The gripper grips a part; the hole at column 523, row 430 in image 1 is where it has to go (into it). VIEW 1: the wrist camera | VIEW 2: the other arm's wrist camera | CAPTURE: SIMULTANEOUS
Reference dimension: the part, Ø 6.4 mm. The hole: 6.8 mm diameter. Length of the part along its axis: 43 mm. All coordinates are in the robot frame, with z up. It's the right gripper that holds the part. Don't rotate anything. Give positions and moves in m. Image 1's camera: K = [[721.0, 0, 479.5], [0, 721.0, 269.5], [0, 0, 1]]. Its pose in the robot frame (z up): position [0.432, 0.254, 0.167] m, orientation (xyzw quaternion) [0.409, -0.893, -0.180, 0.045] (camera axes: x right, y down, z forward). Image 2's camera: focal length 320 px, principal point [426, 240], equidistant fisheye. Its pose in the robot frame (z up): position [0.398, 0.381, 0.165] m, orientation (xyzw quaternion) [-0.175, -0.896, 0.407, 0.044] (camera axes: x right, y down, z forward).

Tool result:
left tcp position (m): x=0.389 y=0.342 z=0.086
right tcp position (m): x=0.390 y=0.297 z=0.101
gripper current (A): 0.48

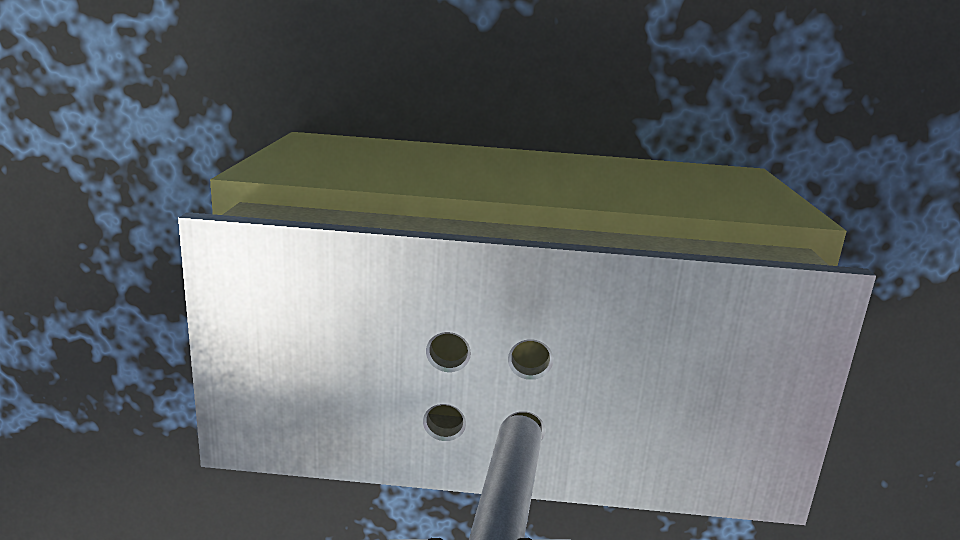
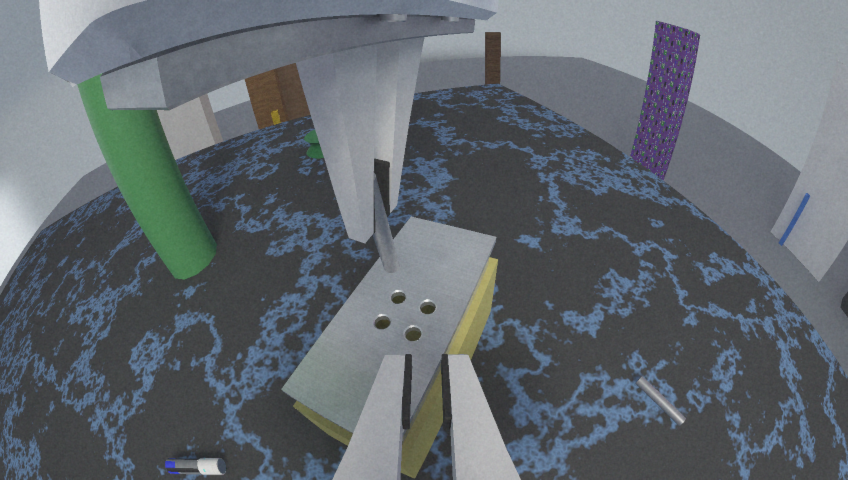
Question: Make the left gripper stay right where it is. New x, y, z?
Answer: x=0.389 y=0.342 z=0.086
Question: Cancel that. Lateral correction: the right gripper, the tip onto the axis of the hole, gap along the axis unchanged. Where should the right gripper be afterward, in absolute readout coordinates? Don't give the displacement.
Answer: x=0.380 y=0.306 z=0.101
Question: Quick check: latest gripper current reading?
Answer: 0.48 A
